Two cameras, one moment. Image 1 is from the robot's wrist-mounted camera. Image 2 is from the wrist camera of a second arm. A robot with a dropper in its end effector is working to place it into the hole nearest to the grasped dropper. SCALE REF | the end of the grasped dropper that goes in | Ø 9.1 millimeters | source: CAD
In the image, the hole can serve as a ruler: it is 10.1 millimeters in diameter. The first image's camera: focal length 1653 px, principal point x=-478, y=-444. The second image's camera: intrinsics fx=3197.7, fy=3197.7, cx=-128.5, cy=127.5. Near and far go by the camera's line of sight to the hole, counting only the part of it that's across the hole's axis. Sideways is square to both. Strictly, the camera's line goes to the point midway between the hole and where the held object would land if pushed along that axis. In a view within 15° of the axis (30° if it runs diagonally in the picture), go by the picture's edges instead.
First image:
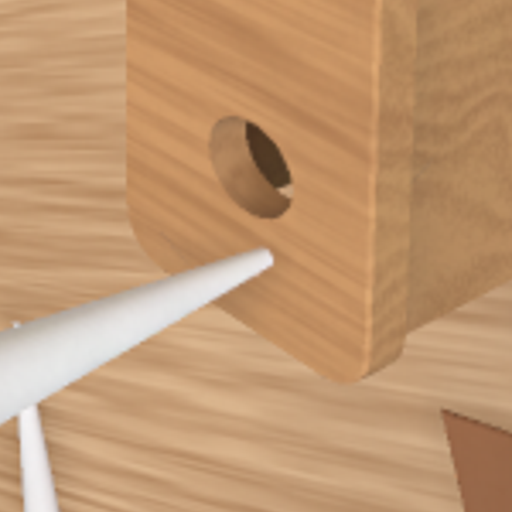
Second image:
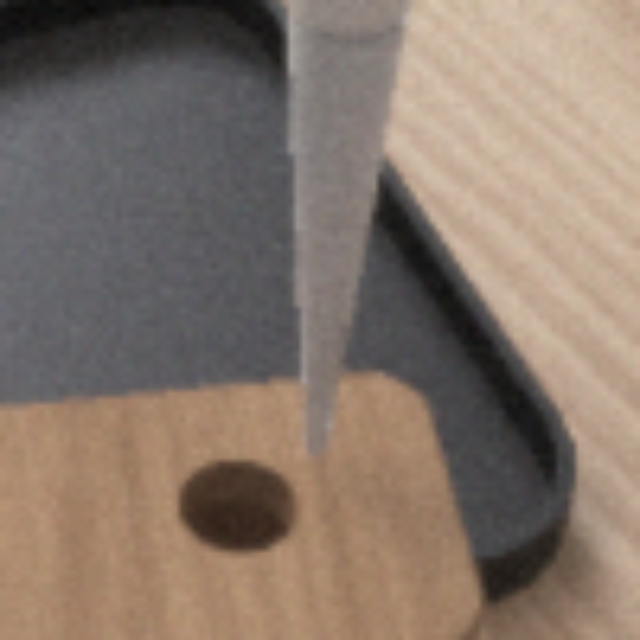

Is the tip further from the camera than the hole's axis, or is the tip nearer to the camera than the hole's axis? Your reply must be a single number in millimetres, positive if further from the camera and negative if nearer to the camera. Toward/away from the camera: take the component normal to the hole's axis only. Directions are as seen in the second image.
5.3
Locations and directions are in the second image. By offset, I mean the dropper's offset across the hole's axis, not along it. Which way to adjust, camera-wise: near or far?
Near.
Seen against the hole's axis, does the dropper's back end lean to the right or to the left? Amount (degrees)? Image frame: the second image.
Left, 1 deg
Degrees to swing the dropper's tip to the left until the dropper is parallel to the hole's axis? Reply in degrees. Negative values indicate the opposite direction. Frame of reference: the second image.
1
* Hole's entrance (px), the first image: x=249, y=167
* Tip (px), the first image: x=264, y=256
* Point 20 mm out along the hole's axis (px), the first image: x=100, y=231
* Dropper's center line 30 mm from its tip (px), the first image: x=33, y=360
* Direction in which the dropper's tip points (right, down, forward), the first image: [0.89, -0.13, 0.43]
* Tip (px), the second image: x=315, y=450
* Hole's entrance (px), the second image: x=238, y=505
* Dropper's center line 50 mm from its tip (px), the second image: x=347, y=13
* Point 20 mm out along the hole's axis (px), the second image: x=250, y=347
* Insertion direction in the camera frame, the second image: [0.03, 0.72, 0.70]
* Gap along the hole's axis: 2.0 mm
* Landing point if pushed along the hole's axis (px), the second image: x=314, y=465
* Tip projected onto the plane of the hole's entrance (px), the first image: x=278, y=250
